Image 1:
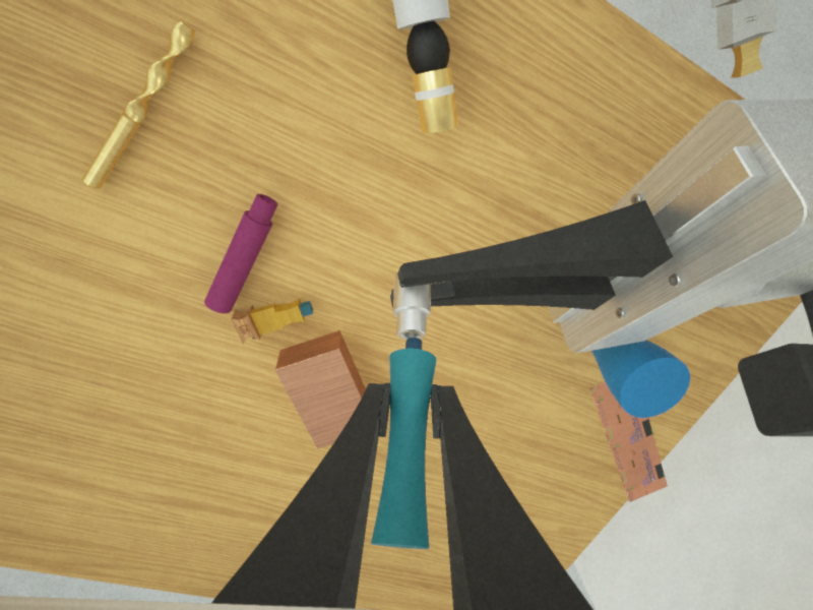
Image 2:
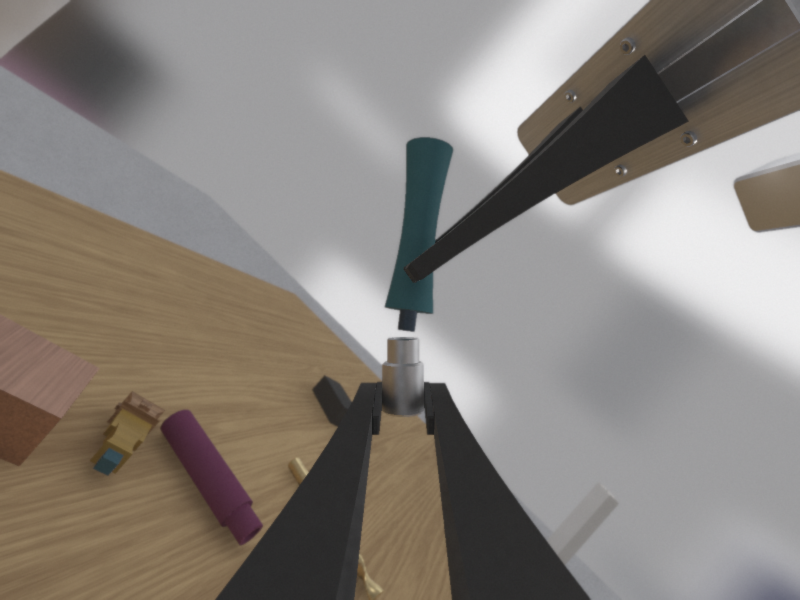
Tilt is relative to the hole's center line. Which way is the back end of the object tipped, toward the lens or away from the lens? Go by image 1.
Toward the lens
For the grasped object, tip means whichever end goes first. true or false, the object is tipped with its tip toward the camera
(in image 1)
false
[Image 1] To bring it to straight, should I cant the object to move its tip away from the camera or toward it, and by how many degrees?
Tip toward the camera, 8°
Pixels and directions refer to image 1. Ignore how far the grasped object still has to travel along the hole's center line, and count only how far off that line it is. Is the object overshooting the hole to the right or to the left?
right
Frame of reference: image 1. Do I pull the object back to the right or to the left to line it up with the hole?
left
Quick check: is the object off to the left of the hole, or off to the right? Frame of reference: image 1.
It's off to the right.
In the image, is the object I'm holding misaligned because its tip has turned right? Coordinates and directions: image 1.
Yes
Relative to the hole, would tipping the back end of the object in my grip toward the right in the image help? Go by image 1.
Yes
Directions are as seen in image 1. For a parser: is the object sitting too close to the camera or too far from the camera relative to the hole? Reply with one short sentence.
It is too close to the camera.
